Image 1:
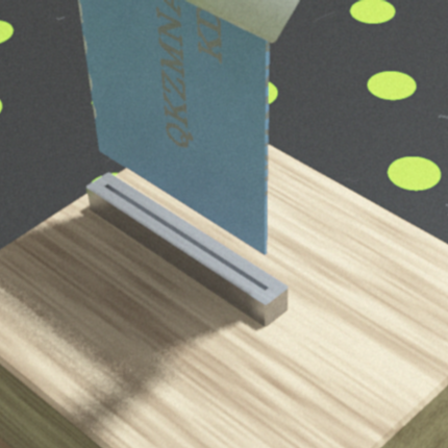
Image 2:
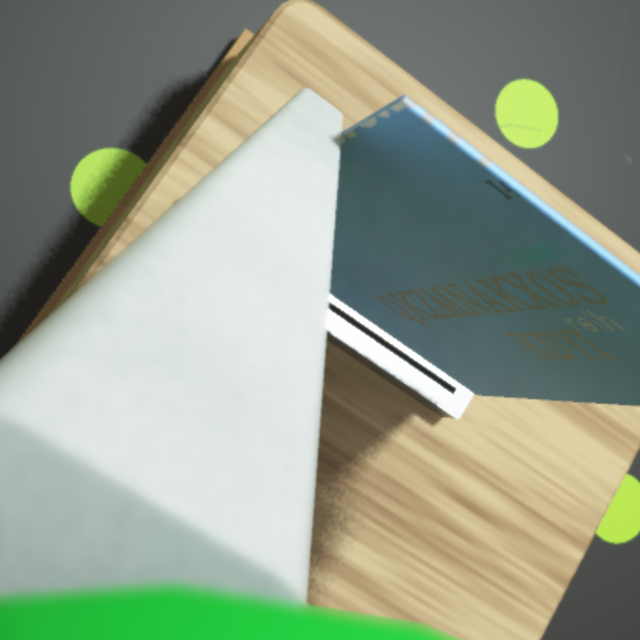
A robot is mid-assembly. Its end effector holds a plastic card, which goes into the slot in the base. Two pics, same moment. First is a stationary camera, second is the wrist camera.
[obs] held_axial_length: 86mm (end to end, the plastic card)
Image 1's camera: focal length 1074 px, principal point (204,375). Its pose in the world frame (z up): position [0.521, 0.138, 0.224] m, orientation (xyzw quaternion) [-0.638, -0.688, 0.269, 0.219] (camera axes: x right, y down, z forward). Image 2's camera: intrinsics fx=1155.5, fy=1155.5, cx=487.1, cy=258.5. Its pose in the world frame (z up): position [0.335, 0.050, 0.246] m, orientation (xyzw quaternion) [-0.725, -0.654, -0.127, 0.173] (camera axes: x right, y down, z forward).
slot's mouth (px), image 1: (182,234)
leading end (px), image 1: (179,200)
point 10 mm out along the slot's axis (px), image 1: (179,201)
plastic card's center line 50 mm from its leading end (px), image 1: (164,1)
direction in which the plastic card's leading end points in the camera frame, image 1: [0.04, 0.65, 0.76]
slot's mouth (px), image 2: (332,307)
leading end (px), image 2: (350,305)
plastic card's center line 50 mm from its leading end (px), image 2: (473,288)
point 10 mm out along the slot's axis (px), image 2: (350,305)
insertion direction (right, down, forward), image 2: [-0.41, 0.09, 0.91]
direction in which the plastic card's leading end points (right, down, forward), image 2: [-0.41, 0.08, 0.91]
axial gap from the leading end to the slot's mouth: 10.6 mm
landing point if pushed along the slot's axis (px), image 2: (332,308)
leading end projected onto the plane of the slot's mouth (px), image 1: (181,234)
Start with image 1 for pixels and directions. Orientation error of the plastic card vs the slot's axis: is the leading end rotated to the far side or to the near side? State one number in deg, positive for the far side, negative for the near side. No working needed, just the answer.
0.3
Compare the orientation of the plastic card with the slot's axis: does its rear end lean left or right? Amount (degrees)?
right, 0.2 degrees
